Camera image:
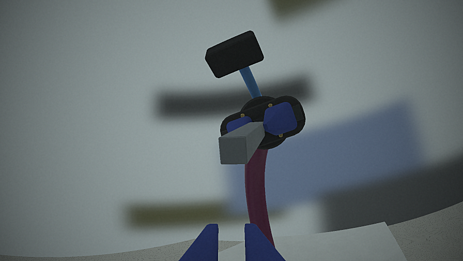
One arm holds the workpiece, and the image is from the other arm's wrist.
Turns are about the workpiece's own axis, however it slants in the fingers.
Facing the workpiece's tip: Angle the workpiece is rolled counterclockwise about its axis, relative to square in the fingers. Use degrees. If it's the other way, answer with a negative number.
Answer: -15.9
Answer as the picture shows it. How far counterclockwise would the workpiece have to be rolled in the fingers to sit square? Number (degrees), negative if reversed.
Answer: 15.9
